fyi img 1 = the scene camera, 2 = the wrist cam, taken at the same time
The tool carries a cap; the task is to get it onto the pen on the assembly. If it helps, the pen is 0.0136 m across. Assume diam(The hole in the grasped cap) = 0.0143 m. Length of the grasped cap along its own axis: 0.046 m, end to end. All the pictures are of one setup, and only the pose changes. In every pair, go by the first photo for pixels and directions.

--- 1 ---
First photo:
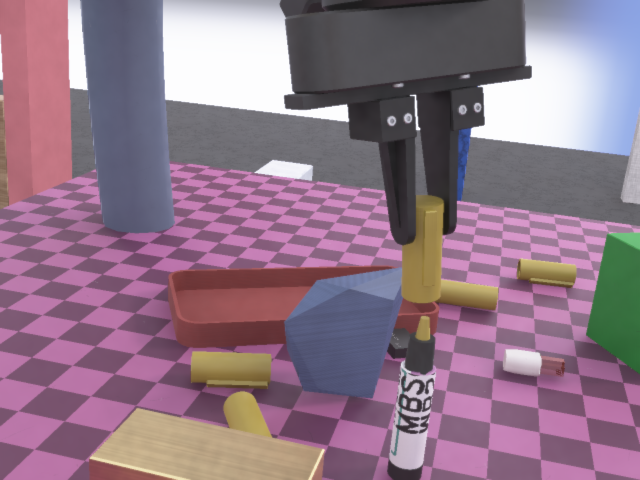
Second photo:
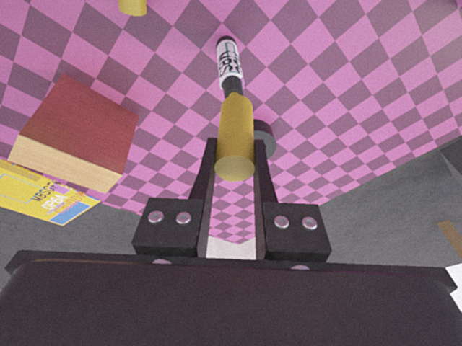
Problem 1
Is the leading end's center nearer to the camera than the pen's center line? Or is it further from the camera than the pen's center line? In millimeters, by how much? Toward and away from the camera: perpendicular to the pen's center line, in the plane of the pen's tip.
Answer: further, 4 mm
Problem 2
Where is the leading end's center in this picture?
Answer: (420, 295)
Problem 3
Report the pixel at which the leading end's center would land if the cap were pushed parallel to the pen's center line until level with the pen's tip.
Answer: (418, 313)

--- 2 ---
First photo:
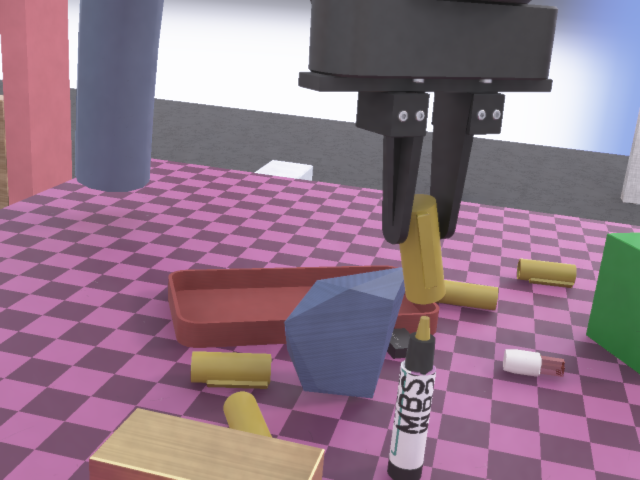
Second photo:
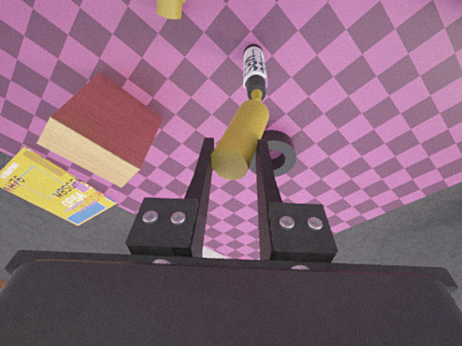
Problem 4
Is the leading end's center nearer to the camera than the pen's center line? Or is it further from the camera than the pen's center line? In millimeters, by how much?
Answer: nearer, 2 mm
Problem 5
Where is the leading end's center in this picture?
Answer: (425, 294)
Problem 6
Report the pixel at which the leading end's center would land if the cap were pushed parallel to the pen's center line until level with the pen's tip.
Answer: (422, 319)

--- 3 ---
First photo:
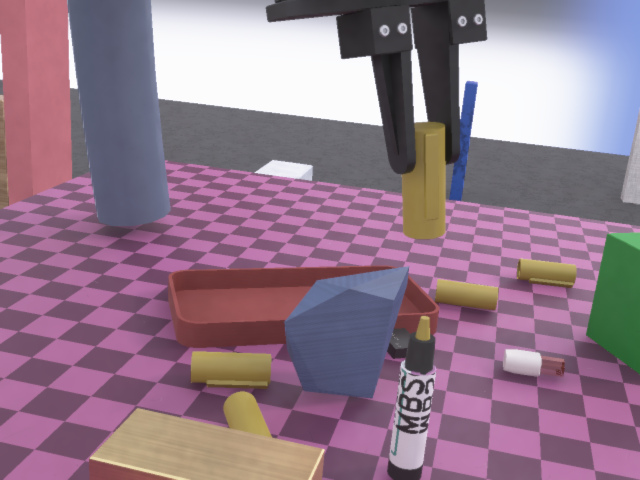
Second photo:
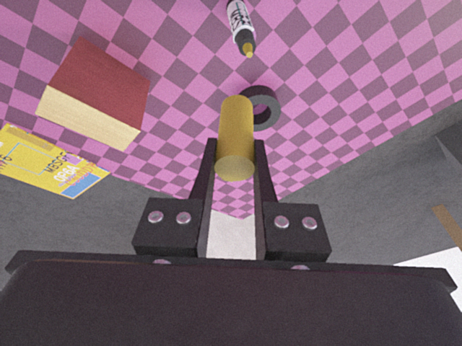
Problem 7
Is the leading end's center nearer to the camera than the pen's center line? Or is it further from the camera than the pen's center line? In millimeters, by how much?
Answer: nearer, 15 mm
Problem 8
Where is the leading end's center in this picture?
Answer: (424, 232)
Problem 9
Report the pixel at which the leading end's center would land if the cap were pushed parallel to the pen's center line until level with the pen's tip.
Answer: (411, 329)
